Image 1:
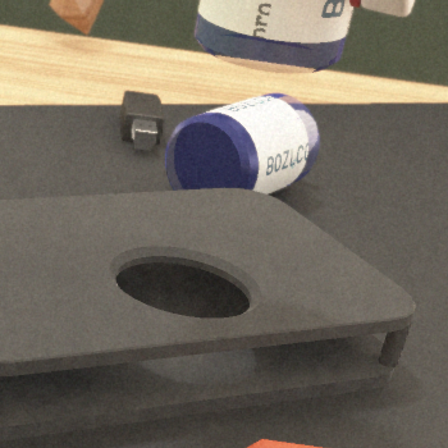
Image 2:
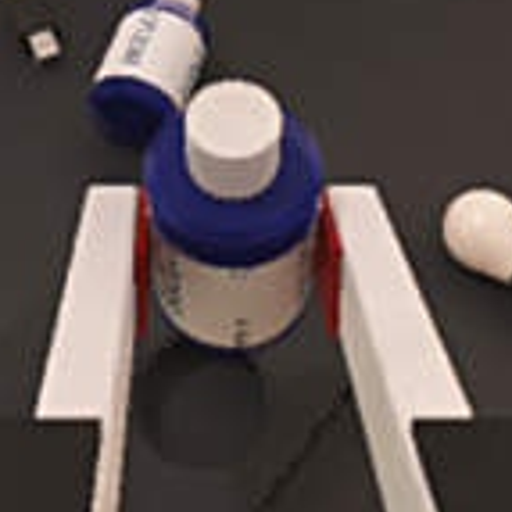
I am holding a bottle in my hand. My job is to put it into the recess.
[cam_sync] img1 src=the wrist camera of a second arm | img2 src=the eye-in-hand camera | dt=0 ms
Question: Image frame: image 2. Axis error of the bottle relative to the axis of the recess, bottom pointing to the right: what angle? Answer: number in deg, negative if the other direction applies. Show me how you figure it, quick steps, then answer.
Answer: Bottom at (231,287)
50 mm back along its center line: (232,153)
If it were straight, that would be at (237,150)
The difference has a component of 4.7 px to the left
At about 5.7 px/mm, that's 4.7 / 5.7 = 0.8 mm
Its rear end leans asin(0.8 / 50) = 1° that way, so its bottom points to the right
Final answer: 1

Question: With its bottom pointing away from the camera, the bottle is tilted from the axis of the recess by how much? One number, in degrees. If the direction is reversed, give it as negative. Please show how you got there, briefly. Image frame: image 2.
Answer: If it were straight, the bottle would be seen about 28° from end-on
It's seen about 27° from end-on
Its rear end leans 28 - 27 = 1° nearer to the camera, so its bottom points further from the camera
Final answer: 1

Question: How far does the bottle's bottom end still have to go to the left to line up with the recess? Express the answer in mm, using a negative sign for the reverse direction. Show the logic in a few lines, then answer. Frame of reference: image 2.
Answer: Bottom at (231,287), recess at (202,393)
Gap along the axis ≈ 59.1 mm
Pushed straight in, it lands at (226,397)
Its miss has a component of 24.4 px to the right
Scale that way ≈ 3.83 px/mm
Offset = 24.4 / 3.83 = 6.4 mm
Final answer: 6.4

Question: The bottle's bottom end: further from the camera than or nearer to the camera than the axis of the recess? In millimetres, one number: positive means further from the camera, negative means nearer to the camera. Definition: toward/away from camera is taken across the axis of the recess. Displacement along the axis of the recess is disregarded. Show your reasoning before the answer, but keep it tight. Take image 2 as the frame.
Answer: Image 2: bottom at (231,287), recess at (202,393)
Image 1: bottom at (264,53), recess at (184,280)
Let g be the gap along the axis, d the offset away from image 2's camera, and s the offset to the right in image 2
s ≈ 6.4 mm
In image 2 it looks 20.9 mm out along the axis: 0.37 g + 0.93 d - 0.03 s = 20.9
In image 1 it looks 52.4 mm out along the axis: 0.9 g + 0.41 d - 0.11 s = 52.4
Solving: g = 59.4 mm, d = -1.0 mm
Final answer: -1.0
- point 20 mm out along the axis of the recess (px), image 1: (201,206)
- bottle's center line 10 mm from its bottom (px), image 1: (275,7)
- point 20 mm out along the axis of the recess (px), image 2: (202,361)
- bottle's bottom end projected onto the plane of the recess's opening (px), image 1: (207,289)

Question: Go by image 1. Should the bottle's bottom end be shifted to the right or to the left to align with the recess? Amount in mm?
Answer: left, 6.0 mm

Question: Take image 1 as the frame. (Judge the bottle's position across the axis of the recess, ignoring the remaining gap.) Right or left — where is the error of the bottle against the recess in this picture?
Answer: Right
